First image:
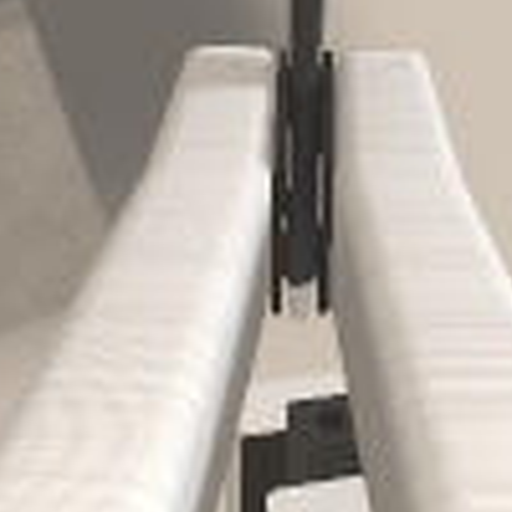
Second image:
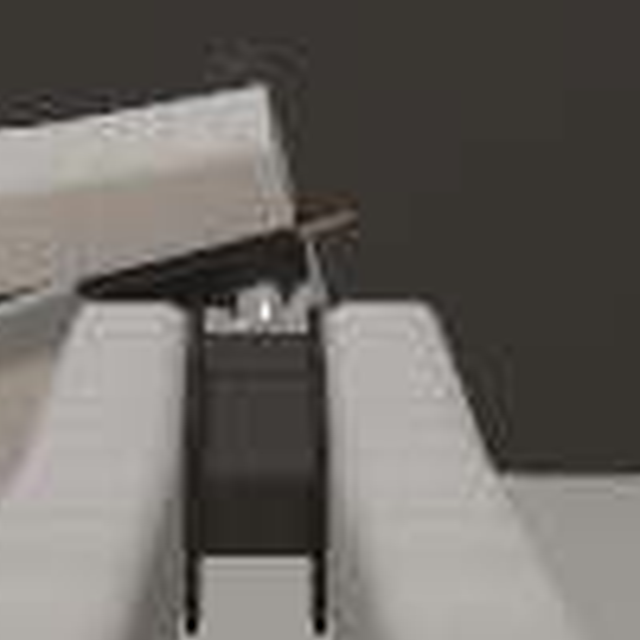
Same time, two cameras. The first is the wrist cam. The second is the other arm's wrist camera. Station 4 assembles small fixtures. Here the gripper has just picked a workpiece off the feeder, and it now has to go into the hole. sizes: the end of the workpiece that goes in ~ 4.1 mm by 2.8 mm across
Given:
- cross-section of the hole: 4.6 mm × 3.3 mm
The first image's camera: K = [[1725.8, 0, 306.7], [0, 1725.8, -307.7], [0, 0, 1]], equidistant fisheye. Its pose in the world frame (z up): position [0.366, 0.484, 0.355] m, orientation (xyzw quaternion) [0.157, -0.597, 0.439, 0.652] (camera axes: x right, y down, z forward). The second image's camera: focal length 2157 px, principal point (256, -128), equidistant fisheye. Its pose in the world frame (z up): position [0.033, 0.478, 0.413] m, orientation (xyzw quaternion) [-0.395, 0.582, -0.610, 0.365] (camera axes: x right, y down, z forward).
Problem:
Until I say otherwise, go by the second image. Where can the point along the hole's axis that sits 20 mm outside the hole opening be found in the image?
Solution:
(255, 269)

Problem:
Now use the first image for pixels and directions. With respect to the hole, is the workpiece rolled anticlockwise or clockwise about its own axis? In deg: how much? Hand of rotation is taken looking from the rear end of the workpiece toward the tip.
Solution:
Can't tell exactly from this view: probably between 40° clockwise and 8° clockwise. A closer look or another angle would help.

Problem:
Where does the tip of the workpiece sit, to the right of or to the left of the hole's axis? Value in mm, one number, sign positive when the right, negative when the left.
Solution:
-3.2

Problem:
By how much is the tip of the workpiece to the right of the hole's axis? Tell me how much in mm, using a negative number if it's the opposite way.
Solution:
-3.2

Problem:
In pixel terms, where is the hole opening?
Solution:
(328, 418)

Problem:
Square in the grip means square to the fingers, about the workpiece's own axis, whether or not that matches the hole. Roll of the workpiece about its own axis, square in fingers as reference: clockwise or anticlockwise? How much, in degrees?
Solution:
Can't tell exactly from this view: somewhere between 31° clockwise and 1° anticlockwise. I'd look again from closer, or from another side.

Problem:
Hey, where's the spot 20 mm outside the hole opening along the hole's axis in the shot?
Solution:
(330, 265)

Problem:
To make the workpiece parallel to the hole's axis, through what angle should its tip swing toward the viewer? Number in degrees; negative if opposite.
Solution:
2

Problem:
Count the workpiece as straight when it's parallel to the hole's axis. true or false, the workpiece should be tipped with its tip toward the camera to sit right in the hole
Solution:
true

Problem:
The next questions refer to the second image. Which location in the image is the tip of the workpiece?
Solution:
(261, 328)

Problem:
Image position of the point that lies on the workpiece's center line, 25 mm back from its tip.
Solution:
(251, 214)

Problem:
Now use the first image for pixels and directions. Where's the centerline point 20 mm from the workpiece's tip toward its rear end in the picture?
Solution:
(303, 152)

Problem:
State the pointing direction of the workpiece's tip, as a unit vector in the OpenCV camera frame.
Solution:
[-0.02, 0.97, 0.25]

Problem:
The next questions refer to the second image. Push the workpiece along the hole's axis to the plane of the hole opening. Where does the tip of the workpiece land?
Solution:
(261, 402)

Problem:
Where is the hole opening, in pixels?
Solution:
(255, 370)

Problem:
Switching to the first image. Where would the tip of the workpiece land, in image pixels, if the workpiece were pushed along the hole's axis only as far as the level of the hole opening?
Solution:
(299, 420)

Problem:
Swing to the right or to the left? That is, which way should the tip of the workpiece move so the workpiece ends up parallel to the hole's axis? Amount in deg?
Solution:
1° right

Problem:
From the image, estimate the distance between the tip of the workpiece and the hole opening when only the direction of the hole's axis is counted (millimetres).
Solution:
14.0

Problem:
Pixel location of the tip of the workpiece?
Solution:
(299, 315)

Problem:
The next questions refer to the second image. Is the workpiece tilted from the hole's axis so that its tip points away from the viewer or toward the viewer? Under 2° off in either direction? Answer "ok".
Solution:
ok
